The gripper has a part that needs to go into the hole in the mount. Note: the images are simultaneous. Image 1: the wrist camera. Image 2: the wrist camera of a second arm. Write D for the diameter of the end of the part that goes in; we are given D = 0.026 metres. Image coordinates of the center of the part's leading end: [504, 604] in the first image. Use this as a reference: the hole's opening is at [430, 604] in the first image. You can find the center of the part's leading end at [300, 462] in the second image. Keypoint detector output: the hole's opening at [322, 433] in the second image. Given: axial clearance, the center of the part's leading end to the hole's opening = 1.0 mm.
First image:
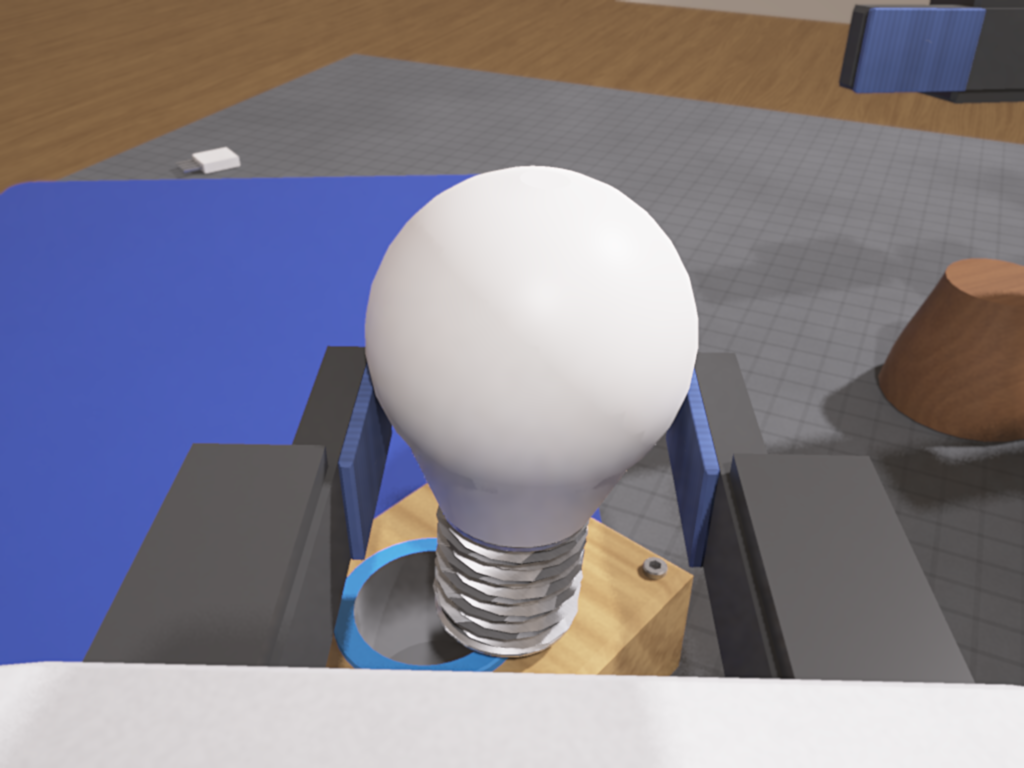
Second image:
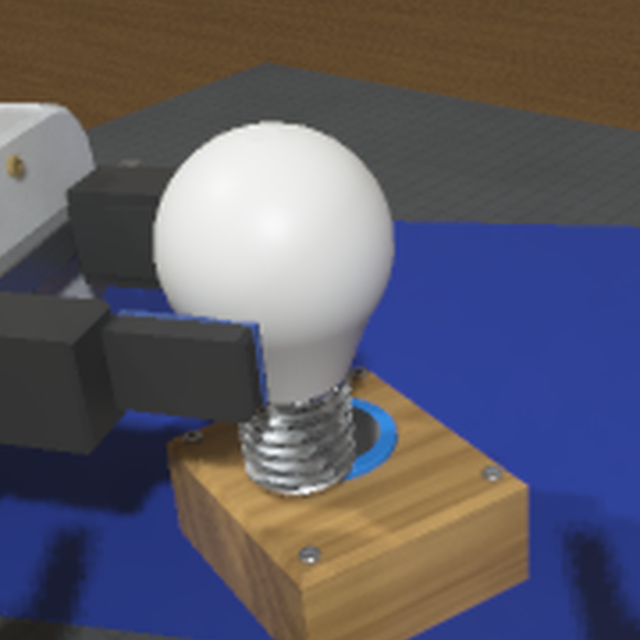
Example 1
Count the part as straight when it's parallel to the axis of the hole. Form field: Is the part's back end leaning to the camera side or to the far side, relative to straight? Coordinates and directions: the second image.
The back end leans 4° to the camera side.

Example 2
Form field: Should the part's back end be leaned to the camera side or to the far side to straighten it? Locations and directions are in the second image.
The back end should be leaned 4° to the far side.

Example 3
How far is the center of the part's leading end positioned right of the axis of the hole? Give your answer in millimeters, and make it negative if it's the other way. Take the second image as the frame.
-5.8

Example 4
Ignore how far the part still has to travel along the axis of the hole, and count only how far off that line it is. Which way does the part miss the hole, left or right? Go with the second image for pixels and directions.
left

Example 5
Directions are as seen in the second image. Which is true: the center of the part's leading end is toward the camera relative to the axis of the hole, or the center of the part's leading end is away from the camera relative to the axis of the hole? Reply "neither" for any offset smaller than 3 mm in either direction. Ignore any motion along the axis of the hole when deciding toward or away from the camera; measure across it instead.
Toward

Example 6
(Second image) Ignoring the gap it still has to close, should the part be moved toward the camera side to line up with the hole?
No

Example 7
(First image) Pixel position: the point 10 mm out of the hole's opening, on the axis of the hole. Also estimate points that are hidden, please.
[427, 564]

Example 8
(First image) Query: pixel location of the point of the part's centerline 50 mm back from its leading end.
[527, 367]

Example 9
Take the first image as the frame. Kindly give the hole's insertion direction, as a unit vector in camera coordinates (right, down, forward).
[0.00, 0.83, 0.56]

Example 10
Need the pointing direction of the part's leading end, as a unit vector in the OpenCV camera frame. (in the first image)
[-0.07, 0.84, 0.54]

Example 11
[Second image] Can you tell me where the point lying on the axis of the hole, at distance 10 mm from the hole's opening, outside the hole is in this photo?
[319, 397]

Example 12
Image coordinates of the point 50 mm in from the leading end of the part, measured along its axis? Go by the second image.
[277, 269]

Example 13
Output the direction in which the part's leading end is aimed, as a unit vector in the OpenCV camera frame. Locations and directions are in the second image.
[0.08, 0.81, 0.58]

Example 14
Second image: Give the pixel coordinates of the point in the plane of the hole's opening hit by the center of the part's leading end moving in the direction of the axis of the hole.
[301, 465]

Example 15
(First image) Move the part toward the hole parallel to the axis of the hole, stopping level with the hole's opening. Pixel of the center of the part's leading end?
[504, 608]

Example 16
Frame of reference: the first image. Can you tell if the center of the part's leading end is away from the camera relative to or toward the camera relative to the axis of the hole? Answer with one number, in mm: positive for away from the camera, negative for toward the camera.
-1.8

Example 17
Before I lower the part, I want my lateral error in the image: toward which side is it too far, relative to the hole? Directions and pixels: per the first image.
The right.

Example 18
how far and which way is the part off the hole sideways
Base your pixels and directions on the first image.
13.4 mm right
